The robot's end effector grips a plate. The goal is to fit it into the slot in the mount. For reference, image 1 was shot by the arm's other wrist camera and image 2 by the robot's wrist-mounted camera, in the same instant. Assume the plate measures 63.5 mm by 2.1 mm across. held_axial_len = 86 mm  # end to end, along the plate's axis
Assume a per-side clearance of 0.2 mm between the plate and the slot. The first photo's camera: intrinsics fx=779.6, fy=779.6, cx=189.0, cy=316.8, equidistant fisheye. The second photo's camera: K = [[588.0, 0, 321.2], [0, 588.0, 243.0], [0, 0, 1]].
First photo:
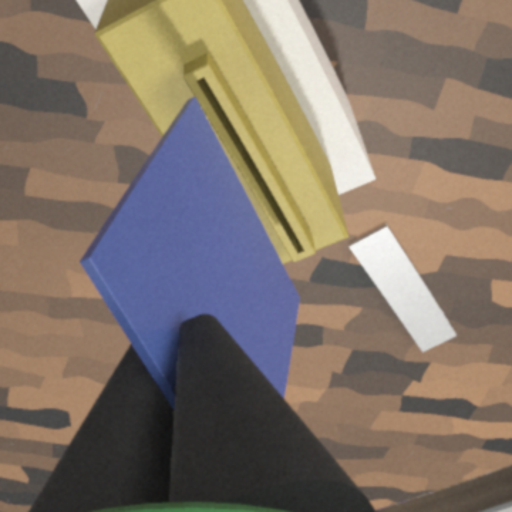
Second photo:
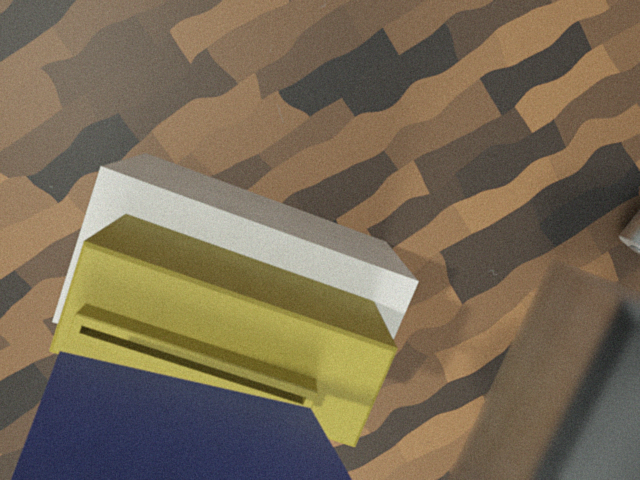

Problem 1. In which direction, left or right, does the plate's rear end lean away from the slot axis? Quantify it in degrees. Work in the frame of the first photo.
9° left

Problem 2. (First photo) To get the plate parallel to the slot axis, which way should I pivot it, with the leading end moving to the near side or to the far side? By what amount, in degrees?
8° to the near side

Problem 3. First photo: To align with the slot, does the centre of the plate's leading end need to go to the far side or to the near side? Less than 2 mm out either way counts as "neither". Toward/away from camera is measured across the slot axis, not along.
neither

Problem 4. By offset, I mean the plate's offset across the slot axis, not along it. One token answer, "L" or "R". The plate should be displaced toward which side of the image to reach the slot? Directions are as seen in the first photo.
R
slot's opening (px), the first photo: [254, 171]
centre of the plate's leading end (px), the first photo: [247, 202]
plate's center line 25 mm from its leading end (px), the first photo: [233, 246]
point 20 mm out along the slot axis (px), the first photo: [258, 209]
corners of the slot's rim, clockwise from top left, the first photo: [196, 81], [204, 77], [304, 250], [297, 253]
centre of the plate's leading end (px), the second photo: [192, 384]
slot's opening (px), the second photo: [195, 366]
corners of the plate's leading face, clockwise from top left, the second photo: [62, 351], [308, 407], [305, 414], [59, 359]
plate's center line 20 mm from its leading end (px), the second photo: [199, 424]
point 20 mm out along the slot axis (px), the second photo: [183, 401]
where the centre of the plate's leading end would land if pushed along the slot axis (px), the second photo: [201, 358]
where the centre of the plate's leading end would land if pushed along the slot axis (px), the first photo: [245, 172]

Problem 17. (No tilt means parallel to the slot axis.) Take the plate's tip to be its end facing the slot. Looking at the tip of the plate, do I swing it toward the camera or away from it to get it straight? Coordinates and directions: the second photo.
Toward

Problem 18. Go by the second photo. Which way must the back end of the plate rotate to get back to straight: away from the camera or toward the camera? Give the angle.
Away from the camera, 5°
